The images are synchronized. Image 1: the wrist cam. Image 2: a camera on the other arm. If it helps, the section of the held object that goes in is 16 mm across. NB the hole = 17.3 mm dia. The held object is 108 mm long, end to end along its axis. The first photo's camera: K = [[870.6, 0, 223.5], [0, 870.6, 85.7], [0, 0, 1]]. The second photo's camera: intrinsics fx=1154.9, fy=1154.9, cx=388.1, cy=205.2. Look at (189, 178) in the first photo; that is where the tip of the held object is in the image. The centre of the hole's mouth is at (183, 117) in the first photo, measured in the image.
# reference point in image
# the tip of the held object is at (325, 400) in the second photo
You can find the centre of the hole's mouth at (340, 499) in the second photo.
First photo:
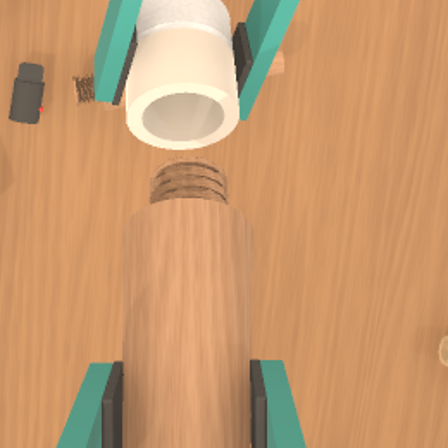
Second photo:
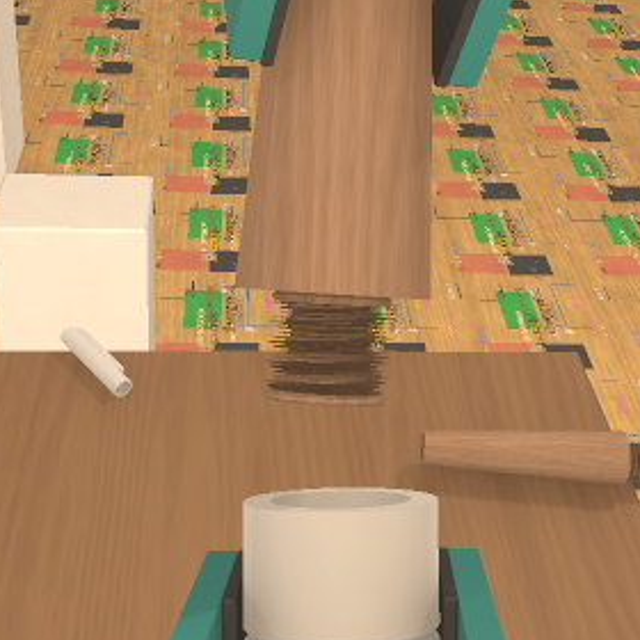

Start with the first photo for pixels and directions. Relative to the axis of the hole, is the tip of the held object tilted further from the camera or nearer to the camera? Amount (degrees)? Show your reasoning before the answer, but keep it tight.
Tip at (189, 178)
30 mm back along its center line: (187, 312)
If it were straight, that would be at (197, 317)
The difference has a component of 4.6 px nearer to the camera
At about 2.25 px/mm, that's 4.6 / 2.25 = 2.0 mm
Its tail end leans asin(2.0 / 30) = 4° that way, so its tip points further from the camera
=> Further, 4°
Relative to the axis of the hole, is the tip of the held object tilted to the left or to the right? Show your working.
Tip at (189, 178)
30 mm back along its center line: (187, 312)
If it were straight, that would be at (197, 317)
The difference has a component of 9.1 px to the left
At about 5.5 px/mm, that's 9.1 / 5.5 = 1.7 mm
Its tail end leans asin(1.7 / 30) = 3° that way, so its tip points to the right
=> Right
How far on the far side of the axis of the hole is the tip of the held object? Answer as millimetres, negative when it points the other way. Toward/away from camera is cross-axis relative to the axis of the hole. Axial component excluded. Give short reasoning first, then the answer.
The first photo: tip at (189, 178), hole at (183, 117)
The second photo: tip at (325, 400), hole at (340, 499)
Let g be the gap along the axis, d the offset away from the first photo's camera, and s the offset to the right in the first photo
s ≈ 0.5 mm
In the first photo it looks 12.3 mm out along the axis: 0.81 g + 0.59 d = 12.3
In the second photo it looks 12.2 mm out along the axis: 0.99 g + 0.12 d - 0.03 s = 12.2
Solving: g = 11.8 mm, d = 4.7 mm
=> 4.7
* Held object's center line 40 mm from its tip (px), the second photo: (346, 89)
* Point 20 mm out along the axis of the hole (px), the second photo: (339, 334)
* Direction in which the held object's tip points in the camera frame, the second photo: [-0.06, 0.99, -0.08]
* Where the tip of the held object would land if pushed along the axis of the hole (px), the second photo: (326, 494)
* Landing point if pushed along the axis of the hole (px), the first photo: (186, 131)
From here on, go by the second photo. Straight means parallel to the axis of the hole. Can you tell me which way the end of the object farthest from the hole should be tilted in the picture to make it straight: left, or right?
Left
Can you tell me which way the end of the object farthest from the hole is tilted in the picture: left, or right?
Right
